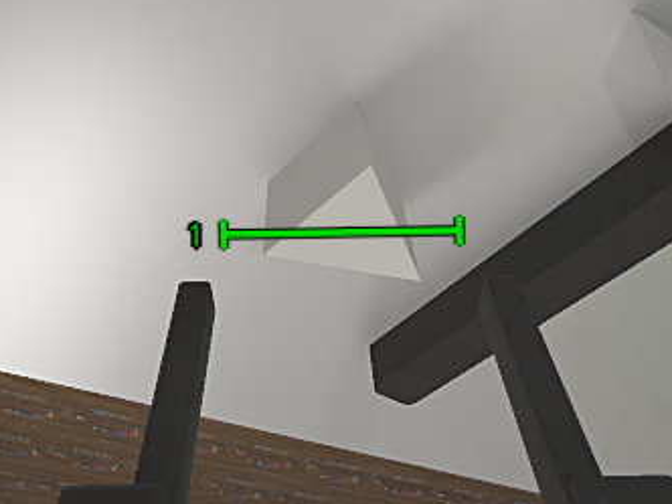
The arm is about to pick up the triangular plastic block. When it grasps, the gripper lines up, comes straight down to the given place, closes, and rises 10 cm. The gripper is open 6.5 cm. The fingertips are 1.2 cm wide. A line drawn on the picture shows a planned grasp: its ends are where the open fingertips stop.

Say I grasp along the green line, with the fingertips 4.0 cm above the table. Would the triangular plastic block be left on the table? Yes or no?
Yes
